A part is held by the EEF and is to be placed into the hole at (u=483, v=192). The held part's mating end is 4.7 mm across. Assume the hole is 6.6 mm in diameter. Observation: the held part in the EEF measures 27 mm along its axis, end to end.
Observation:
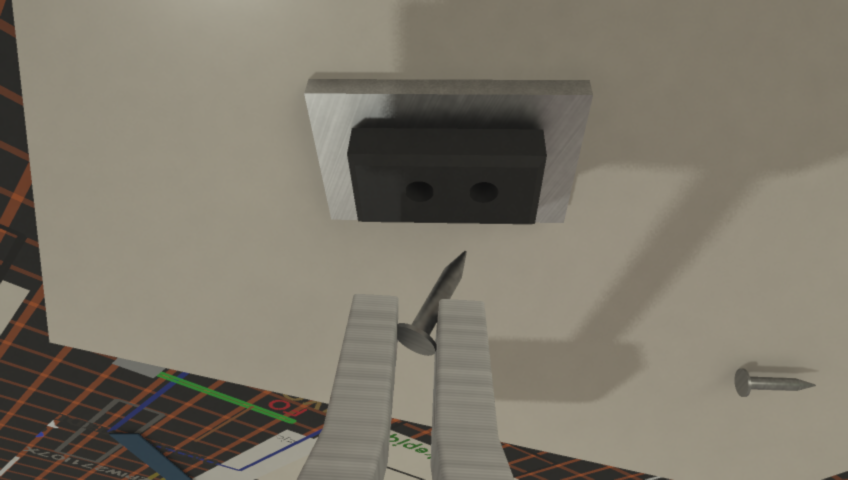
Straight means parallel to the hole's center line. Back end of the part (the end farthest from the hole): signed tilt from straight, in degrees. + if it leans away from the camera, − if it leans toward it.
2°

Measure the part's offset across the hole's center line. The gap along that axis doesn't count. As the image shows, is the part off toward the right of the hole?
No

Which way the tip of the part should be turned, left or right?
It should be turned to the left.

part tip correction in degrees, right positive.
-25

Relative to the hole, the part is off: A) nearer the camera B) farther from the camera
B
